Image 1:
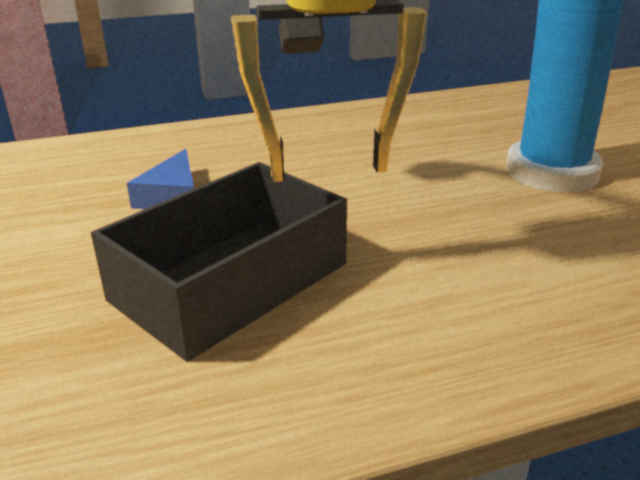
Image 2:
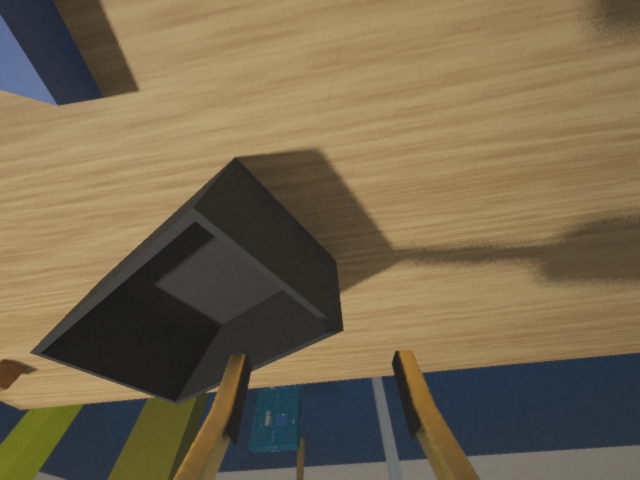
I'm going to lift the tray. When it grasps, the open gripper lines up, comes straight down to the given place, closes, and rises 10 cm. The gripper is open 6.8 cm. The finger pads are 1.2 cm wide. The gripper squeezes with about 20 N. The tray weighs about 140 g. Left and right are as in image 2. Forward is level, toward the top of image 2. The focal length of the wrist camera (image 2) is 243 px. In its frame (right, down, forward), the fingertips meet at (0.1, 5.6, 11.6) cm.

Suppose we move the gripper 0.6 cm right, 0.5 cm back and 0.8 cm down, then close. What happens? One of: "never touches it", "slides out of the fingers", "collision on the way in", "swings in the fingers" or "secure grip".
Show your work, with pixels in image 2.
Open fingertips: (267, 349) and (399, 346)
Their height above the table: 6.9 cm
Way in: clear.
Between the pads: nothing. They close 1.1 cm short of it.
Answer: never touches it

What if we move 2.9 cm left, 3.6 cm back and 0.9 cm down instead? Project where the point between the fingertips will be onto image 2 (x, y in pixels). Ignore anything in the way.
(271, 377)

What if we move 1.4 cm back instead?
(321, 372)

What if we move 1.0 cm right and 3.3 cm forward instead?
(347, 315)

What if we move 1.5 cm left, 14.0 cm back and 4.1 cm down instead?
(304, 392)

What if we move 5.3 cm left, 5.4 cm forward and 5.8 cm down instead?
(219, 200)

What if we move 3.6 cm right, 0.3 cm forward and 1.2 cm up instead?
(406, 382)

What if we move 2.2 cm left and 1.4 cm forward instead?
(271, 342)

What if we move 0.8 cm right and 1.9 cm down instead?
(335, 323)
